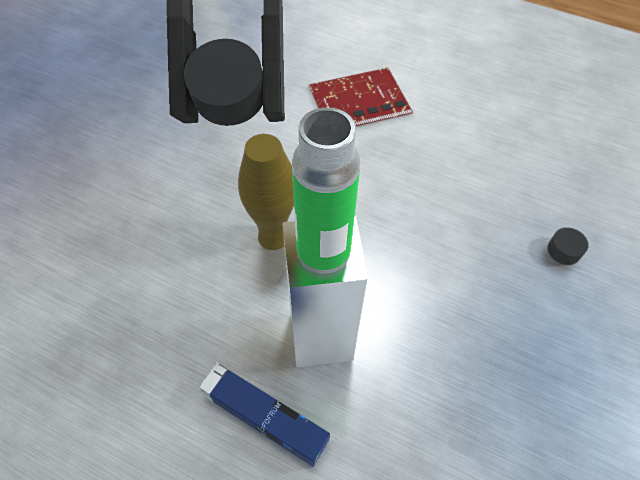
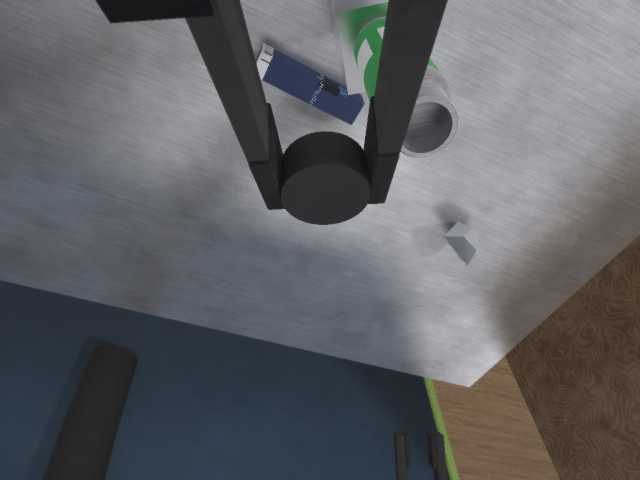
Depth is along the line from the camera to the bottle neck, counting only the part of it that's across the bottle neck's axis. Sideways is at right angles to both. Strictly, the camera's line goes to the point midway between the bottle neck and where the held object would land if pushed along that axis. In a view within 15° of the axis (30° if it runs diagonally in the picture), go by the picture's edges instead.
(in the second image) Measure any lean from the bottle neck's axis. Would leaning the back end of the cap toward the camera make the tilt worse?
No
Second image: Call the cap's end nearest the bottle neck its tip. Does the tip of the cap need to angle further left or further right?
Further left
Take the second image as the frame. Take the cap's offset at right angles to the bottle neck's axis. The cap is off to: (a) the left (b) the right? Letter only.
a
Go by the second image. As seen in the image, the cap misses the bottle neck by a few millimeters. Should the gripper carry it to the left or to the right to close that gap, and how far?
To the right, 35.1 mm
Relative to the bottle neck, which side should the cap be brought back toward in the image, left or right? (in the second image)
Right
